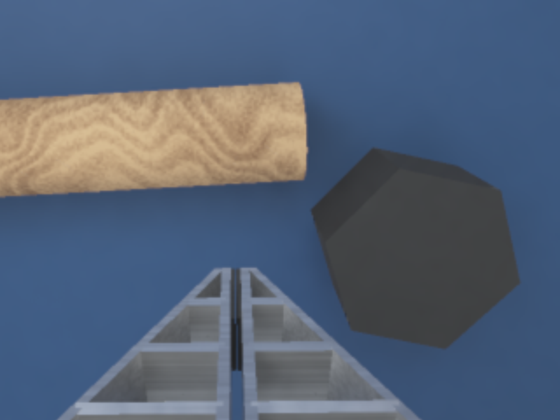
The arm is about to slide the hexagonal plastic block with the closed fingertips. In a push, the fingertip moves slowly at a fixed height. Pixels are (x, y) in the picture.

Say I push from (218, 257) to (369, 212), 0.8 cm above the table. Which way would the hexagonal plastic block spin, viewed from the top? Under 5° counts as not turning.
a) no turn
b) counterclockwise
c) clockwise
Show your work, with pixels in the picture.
In the picture, it goes mostly right.
The center of mass is at (407, 243). Projected to the push's height, it's at (400, 235).
The push's line passes above the center of mass.
Pushing right, above the center of mass, turns it clockwise.
Answer: c
